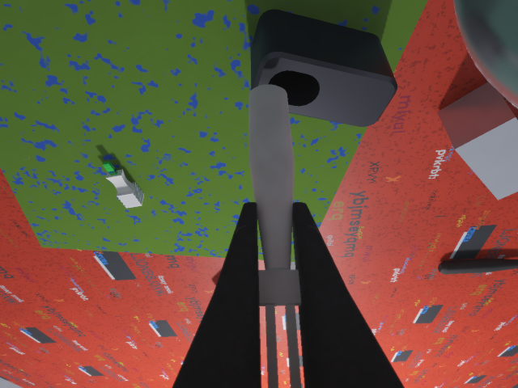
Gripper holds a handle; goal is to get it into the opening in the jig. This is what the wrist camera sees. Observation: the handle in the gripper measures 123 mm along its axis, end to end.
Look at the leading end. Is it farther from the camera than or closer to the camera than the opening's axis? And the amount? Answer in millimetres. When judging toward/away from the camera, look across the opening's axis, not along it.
4 mm closer
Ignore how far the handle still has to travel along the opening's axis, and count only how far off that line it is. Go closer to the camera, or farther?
Farther.
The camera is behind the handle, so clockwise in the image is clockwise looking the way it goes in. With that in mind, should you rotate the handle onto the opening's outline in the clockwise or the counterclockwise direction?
Rotate it in the clockwise direction.
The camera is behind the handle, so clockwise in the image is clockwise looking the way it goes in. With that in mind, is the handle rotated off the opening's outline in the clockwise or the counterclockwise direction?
It's rotated off in the counterclockwise direction.
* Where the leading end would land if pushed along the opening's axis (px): (267, 83)
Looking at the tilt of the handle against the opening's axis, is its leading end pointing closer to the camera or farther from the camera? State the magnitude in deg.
0.0 deg
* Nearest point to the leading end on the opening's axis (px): (294, 96)
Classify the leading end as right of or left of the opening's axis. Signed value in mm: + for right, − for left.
-11
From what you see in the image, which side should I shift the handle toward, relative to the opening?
The right
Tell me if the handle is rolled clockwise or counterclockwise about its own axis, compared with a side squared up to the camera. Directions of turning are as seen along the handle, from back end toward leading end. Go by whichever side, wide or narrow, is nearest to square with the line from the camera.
Clockwise
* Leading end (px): (267, 90)
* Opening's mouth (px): (293, 89)
